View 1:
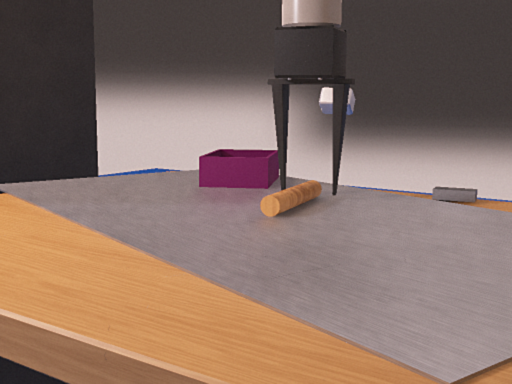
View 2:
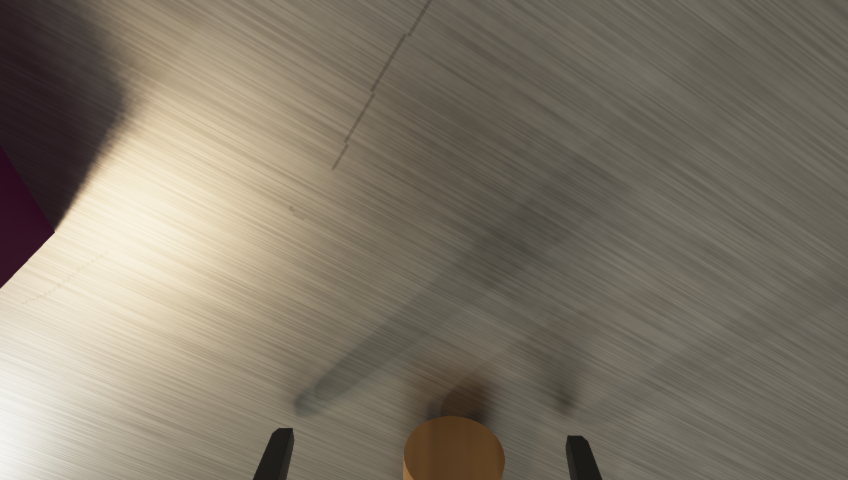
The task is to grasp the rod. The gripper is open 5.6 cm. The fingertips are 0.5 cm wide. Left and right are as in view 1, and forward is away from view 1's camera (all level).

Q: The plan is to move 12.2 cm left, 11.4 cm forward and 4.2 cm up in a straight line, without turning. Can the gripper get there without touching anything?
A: No
